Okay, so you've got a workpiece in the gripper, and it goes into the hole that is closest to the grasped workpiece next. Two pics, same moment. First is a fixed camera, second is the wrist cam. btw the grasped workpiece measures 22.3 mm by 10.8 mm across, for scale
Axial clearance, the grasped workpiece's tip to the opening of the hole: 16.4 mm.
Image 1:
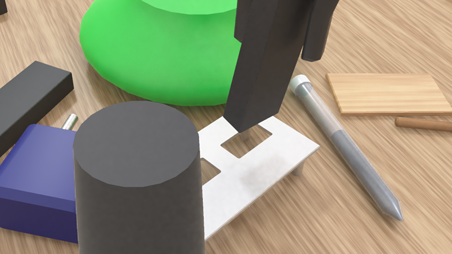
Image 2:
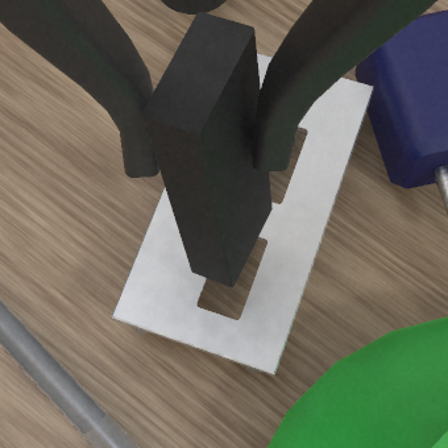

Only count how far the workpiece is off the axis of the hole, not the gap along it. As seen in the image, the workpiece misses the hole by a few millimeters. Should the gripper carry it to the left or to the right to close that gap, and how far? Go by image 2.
To the right, 1.2 mm
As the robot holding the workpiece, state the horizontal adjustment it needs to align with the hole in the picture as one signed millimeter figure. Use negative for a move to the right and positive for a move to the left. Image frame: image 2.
-1.2 mm
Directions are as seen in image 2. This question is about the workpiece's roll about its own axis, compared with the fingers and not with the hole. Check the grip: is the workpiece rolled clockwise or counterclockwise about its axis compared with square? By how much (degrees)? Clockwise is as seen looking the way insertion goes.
clockwise, 28°
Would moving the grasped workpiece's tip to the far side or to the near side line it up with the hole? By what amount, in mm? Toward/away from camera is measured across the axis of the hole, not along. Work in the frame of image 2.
near side, 2.0 mm
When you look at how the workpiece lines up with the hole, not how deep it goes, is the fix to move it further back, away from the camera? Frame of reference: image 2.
No
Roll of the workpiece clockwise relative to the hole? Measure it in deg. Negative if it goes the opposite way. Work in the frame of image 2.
6
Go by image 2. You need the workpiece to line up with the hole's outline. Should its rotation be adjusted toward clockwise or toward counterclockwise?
It should be adjusted toward counterclockwise.
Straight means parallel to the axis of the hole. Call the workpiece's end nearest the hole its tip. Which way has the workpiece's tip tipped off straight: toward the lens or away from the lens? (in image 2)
Toward the lens, by 2°.
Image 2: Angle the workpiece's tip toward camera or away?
away
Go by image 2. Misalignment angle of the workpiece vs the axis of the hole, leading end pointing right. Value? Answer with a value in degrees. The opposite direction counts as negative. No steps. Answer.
8
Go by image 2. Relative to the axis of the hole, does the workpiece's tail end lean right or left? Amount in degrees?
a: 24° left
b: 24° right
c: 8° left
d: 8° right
c
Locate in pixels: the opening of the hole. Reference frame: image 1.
(246, 139)
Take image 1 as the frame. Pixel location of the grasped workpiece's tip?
(251, 114)
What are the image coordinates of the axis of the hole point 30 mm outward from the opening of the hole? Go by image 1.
(254, 84)
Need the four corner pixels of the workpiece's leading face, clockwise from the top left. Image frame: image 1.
(222, 116), (261, 96), (279, 112), (239, 133)
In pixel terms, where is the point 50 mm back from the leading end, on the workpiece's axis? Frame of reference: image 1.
(282, 14)
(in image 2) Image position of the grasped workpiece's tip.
(232, 239)
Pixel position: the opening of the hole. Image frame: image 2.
(232, 272)
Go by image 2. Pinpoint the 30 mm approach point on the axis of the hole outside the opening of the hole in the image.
(239, 223)
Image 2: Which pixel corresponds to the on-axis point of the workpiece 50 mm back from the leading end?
(208, 121)
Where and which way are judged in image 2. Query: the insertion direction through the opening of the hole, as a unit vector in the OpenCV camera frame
[0.07, 0.31, 0.95]
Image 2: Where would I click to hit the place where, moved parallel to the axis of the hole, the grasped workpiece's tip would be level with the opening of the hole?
(228, 264)
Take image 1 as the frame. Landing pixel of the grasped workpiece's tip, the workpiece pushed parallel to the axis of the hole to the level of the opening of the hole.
(246, 143)
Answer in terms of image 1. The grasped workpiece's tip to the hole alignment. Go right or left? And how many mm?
left, 0.3 mm
